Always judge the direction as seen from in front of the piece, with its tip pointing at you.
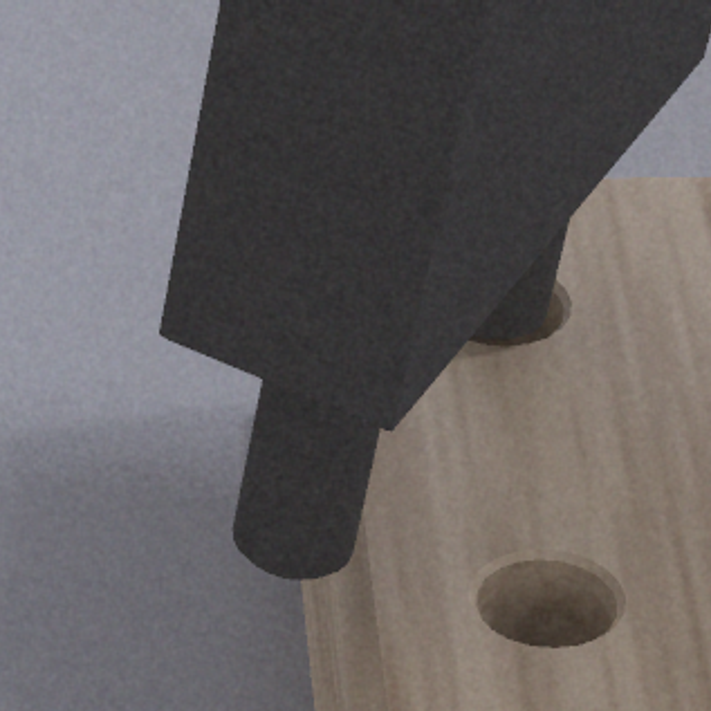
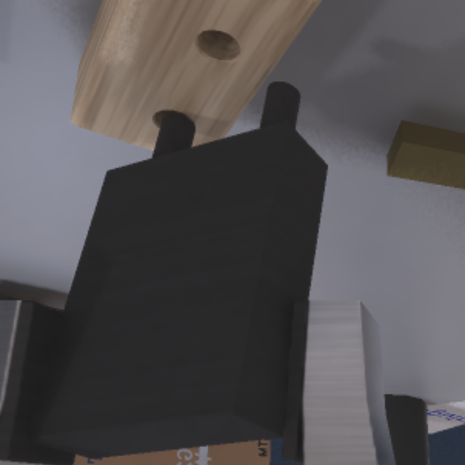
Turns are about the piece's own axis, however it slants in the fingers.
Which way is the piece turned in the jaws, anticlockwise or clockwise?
clockwise
